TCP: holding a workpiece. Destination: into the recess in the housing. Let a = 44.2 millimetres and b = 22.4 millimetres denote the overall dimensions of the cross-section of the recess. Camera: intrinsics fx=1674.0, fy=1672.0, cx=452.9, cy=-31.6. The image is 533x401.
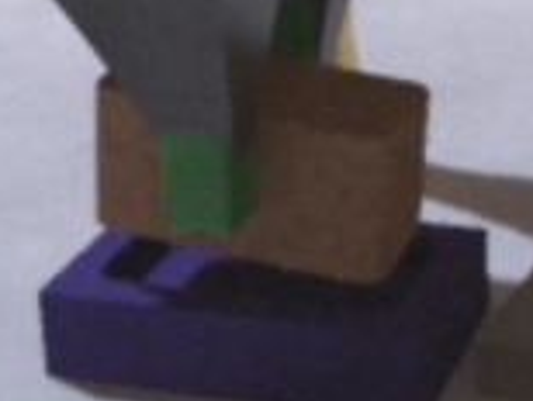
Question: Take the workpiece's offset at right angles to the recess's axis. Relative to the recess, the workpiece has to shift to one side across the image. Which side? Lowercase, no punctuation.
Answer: right
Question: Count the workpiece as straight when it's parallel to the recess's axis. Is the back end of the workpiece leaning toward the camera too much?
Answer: Yes
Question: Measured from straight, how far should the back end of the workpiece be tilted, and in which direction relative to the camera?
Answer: 4°, away from the camera
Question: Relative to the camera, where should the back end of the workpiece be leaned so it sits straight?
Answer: Away from the camera
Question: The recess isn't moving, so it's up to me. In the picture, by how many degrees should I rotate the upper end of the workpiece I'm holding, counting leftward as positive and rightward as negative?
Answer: 5°
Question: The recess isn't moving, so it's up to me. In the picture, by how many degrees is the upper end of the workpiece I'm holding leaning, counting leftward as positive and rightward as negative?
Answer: -5°
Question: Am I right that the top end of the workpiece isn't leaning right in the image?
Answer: No
